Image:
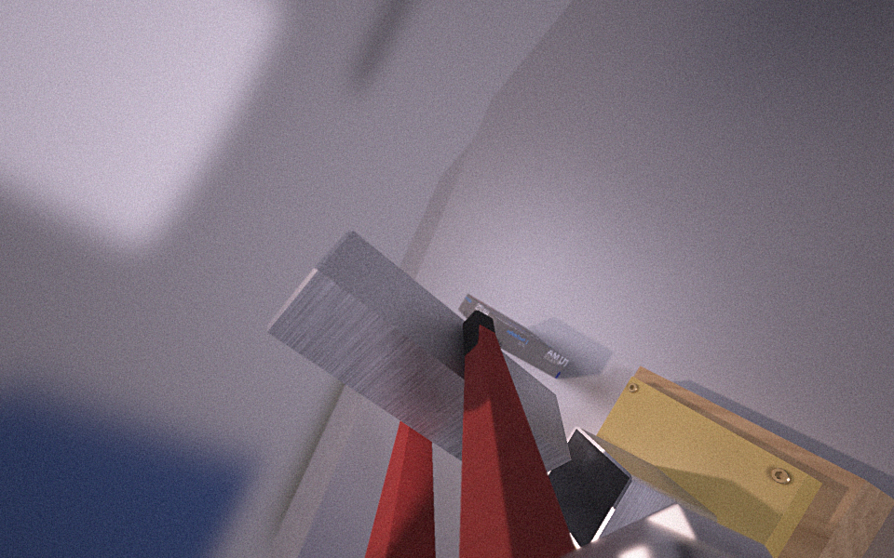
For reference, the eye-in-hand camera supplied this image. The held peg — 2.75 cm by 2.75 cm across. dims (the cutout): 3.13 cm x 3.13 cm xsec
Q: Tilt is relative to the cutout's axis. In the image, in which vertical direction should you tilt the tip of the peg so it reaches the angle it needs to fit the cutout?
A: Up

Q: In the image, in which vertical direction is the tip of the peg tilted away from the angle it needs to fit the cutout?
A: Down

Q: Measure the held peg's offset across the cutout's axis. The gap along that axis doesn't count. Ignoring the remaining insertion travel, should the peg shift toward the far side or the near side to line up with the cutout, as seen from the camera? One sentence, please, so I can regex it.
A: It should shift toward the far side.

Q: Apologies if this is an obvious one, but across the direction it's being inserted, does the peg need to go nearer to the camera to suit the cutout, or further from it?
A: further

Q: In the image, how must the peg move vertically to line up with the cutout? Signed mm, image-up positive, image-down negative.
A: -7 mm

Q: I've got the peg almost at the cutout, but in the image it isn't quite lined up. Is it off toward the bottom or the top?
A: top

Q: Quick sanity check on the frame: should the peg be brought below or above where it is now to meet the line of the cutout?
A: Below

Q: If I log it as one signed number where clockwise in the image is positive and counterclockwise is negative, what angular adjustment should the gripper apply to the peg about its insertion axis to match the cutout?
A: -27.4°
